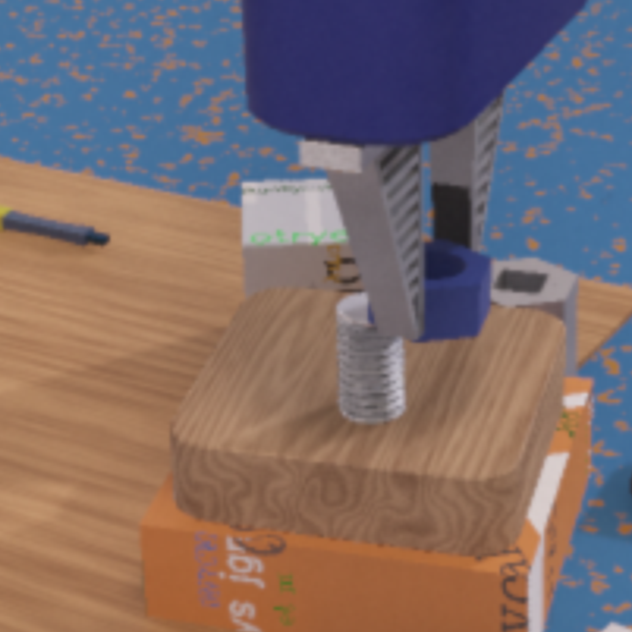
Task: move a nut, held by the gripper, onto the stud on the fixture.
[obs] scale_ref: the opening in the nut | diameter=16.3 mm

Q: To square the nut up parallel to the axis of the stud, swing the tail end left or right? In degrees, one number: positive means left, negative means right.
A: 2

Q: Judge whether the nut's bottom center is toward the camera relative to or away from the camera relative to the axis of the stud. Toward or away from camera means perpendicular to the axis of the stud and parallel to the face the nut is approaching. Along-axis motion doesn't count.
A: Toward

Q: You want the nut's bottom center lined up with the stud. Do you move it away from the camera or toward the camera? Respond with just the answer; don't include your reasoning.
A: Away

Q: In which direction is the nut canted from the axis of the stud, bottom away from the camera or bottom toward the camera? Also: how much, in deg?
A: Toward, 1 degree

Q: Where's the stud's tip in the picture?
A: (369, 306)

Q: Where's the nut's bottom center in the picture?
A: (428, 316)

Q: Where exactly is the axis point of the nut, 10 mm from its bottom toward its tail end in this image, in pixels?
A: (430, 278)

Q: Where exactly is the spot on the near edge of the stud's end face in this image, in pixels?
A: (369, 320)

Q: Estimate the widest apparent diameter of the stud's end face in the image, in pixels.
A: 62 px

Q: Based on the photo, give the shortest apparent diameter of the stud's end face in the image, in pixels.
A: 27 px

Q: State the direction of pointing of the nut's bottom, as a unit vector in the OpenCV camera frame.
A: [0.07, 0.92, 0.39]

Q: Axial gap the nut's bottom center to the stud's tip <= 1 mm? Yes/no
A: Yes

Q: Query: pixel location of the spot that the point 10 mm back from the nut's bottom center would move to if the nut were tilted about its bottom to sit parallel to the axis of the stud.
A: (428, 278)

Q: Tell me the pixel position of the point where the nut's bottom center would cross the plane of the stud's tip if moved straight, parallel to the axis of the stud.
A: (428, 319)
